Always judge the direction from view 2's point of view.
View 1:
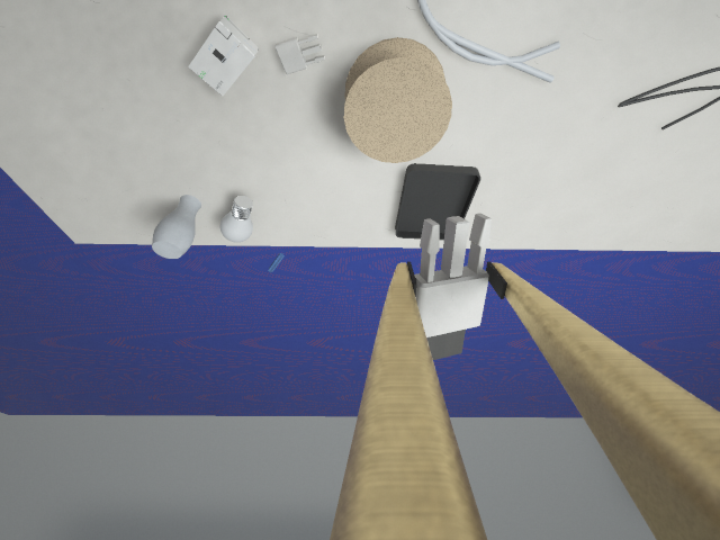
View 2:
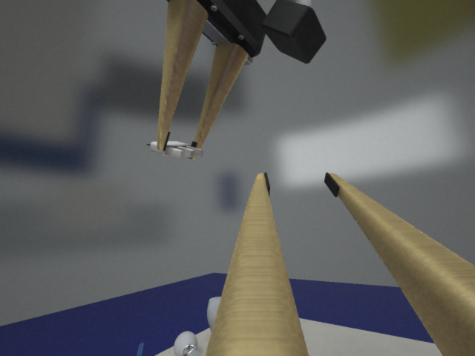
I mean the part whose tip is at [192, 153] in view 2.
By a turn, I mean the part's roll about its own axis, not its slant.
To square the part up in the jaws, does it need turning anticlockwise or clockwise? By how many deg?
18° clockwise
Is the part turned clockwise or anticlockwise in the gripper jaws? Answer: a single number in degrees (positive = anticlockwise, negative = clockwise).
18
